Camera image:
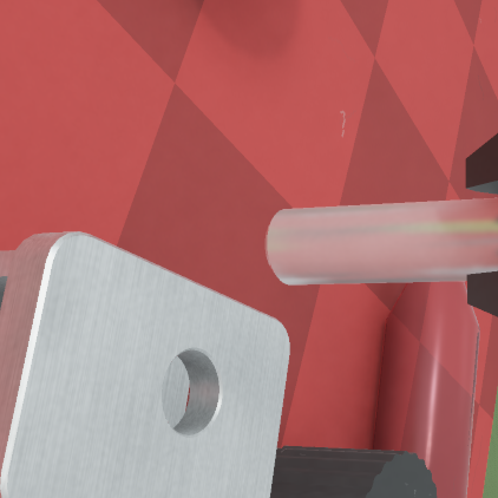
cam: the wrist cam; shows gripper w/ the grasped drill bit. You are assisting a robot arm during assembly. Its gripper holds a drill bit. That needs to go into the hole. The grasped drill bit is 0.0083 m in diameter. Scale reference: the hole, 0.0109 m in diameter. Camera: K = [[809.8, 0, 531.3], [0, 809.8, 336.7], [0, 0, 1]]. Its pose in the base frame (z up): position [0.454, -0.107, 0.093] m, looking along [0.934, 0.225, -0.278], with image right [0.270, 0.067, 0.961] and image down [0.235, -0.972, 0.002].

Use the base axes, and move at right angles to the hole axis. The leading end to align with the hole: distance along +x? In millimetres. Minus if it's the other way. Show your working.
Move down in the image ≈ 17.2 mm, along [0.25, -0.97, 0.00]
Move farther from the camera ≈ 9.4 mm, along [0.97, 0.25, 0.00]
x: 17.2 × 0.25 + 9.4 × 0.97 = 13.4 mm
Answer: 13.4

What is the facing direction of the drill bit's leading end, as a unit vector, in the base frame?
[0.00, 0.00, -1.00]

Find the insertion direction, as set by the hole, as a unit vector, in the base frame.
[0.00, 0.00, -1.00]

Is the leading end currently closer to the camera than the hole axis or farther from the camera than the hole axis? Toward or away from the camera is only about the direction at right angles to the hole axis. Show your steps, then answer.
Leading end at (282, 247), hole at (193, 392)
Gap along the axis ≈ 19.3 mm
Pushed straight in, it lands at (137, 252)
Its miss has a component of 54.4 px closer to the camera
Scale that way ≈ 5.79 px/mm
Offset = 54.4 / 5.79 = 9.4 mm
Answer: closer

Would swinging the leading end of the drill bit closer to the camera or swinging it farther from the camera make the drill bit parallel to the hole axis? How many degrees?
0 degrees

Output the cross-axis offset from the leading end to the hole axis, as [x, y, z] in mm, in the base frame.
[13.4, -14.3, 0.0]
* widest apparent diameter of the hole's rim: 85 px
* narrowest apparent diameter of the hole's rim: 57 px
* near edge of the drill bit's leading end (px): (264, 244)
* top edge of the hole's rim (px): (193, 350)
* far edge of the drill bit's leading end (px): (299, 250)
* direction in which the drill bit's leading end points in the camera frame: [-0.96, 0.00, 0.28]
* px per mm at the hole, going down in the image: 7.8
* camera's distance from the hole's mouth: 11.3 cm
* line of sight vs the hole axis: 51 degrees
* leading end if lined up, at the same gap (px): (328, 395)
